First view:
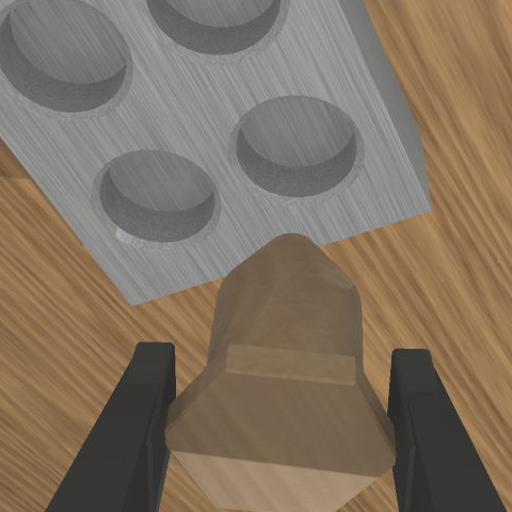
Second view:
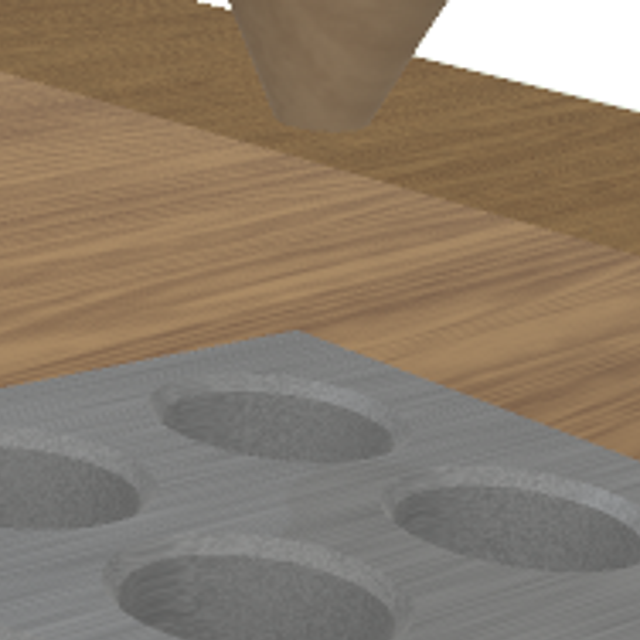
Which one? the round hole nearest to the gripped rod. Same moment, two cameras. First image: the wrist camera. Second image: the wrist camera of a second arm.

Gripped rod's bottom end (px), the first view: (292, 253)
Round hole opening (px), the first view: (296, 154)
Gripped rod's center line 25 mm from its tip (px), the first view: (287, 327)
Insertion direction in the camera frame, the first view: [0.03, -0.66, 0.75]
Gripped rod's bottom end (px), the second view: (322, 119)
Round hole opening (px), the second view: (279, 415)
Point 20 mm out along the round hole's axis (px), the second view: (300, 270)
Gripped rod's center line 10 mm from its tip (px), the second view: (330, 39)
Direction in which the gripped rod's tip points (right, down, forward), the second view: [-0.04, 0.85, 0.53]
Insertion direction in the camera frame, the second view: [-0.09, 0.86, 0.50]
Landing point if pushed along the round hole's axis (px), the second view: (280, 416)
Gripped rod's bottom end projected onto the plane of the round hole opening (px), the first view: (295, 154)
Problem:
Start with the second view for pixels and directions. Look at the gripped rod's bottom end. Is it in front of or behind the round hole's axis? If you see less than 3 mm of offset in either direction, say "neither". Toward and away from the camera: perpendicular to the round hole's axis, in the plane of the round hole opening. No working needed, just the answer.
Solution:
neither
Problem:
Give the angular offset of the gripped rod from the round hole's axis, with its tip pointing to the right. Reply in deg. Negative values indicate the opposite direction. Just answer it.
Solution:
2.3
